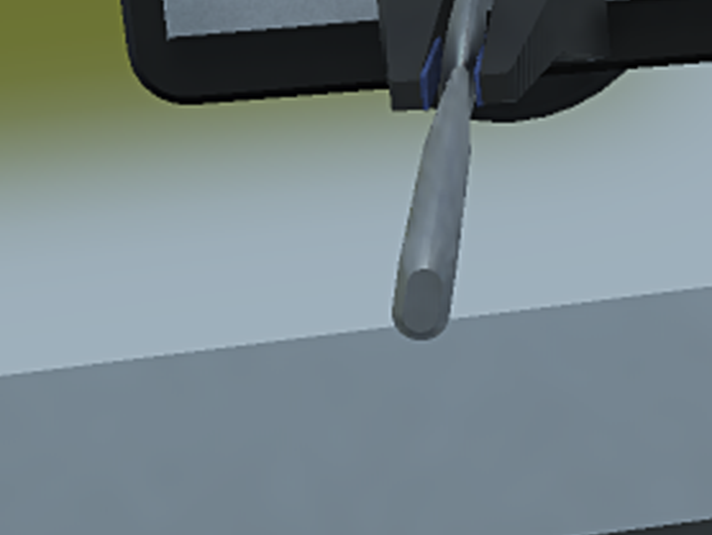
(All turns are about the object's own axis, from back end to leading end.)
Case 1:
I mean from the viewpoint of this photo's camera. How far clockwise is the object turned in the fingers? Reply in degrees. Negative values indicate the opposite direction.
14
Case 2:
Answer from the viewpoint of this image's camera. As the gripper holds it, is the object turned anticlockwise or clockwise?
clockwise
